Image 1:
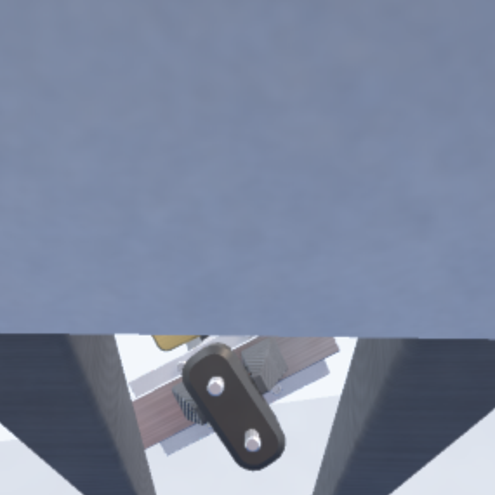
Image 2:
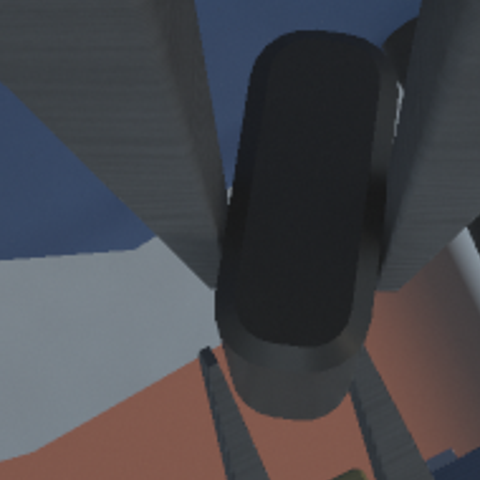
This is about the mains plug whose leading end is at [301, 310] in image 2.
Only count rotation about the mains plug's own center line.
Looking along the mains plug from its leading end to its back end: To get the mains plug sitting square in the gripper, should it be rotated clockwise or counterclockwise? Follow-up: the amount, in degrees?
clockwise, 7 deg
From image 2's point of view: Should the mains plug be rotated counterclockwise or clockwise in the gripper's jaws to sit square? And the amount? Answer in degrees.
counterclockwise, 7 deg
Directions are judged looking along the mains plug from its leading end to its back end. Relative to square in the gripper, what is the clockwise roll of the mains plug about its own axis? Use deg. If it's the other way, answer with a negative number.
-7
